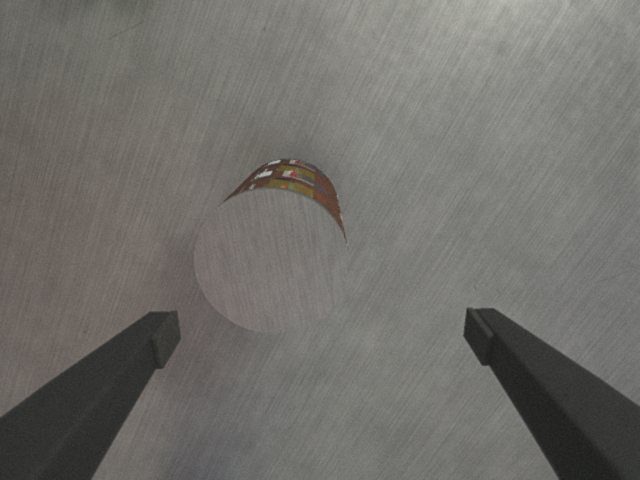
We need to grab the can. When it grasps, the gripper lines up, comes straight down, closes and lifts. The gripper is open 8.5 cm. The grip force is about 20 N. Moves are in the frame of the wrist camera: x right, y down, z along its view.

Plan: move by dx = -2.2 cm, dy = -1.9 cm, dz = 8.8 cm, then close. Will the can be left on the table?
No.

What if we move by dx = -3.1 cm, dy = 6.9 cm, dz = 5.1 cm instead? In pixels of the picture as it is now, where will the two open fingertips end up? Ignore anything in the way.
(150, 457) and (347, 456)

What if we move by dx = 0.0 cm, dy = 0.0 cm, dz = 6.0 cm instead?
(227, 295) and (415, 293)
